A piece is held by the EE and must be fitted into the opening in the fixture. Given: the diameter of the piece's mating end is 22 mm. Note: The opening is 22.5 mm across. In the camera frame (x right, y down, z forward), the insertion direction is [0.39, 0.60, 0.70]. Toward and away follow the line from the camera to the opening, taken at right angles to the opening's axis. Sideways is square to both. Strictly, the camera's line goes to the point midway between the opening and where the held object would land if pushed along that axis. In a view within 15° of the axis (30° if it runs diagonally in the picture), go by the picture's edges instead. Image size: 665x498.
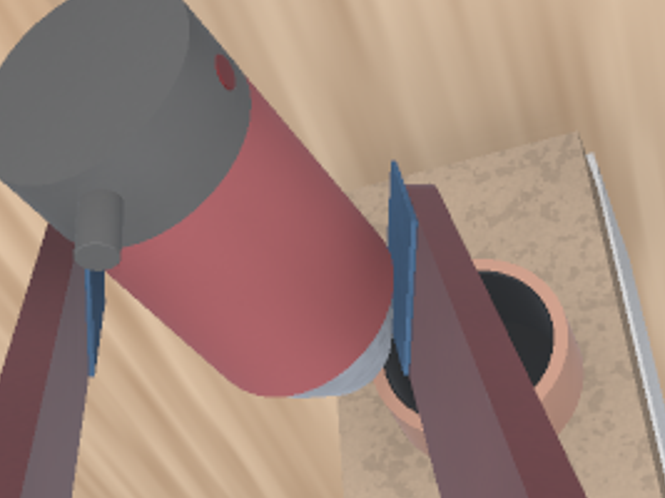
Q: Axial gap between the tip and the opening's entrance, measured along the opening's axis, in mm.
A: 3 mm
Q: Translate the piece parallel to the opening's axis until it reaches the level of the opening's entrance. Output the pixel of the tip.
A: (353, 361)
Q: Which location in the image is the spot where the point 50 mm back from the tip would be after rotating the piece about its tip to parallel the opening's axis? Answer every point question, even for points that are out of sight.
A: (196, 123)
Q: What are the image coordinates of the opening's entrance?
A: (466, 344)
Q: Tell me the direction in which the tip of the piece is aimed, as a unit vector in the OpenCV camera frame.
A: [0.51, 0.56, 0.66]
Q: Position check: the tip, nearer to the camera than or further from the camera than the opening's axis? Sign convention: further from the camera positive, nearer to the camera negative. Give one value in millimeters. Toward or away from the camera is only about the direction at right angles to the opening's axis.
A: 7
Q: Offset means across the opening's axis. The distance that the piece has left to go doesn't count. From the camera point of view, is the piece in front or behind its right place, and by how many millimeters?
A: Behind, 7 mm
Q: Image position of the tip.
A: (345, 349)
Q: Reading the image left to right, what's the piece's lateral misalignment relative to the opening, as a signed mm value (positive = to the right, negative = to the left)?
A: -14 mm
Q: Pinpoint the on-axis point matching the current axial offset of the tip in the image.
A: (459, 331)
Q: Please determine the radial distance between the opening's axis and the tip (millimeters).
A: 16 mm
